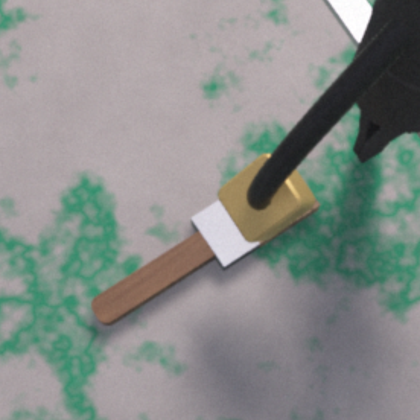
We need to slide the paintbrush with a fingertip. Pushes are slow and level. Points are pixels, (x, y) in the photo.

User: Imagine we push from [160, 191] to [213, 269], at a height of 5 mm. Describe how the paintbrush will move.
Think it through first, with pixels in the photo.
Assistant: In the photo, it goes mostly down.
The center of mass is at [214, 240].
The push's line passes left of the center of mass.
Pushing down, left of the center of mass, turns it counterclockwise.
Answer: It slides, and turns counterclockwise by about 25° (seen from above).
